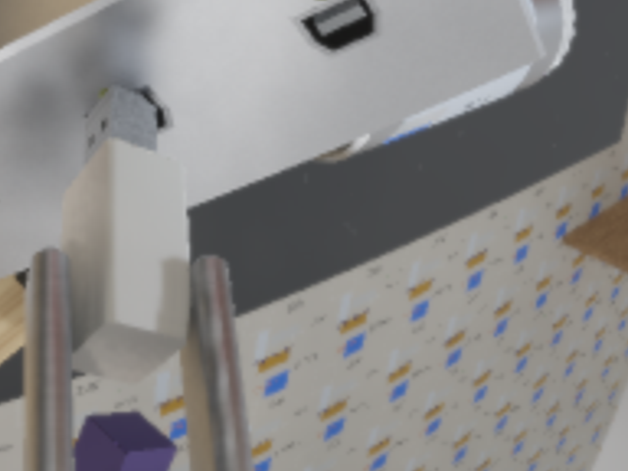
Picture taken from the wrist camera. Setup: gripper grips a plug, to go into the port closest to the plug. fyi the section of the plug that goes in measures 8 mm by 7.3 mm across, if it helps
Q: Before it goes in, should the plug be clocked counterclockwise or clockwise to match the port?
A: clockwise

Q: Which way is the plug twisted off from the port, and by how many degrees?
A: Counterclockwise, 28.5°

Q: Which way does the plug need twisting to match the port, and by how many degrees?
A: Clockwise, 28.5°

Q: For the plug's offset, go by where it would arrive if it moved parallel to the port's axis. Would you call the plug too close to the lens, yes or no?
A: Yes

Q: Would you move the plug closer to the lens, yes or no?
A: No

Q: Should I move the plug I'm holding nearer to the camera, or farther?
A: I should move it farther.

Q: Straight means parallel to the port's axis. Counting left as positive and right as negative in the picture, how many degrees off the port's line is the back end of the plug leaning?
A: 1.7°

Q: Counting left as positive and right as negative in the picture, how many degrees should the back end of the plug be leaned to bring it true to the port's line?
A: -1.7°

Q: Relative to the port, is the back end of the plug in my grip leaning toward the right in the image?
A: No

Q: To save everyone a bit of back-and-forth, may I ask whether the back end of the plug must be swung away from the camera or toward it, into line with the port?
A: Away

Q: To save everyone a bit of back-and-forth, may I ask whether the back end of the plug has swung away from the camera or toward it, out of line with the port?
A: Toward

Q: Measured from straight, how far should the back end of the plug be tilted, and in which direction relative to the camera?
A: 3.4°, away from the camera

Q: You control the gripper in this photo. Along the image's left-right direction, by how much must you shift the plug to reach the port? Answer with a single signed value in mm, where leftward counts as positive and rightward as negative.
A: -2 mm
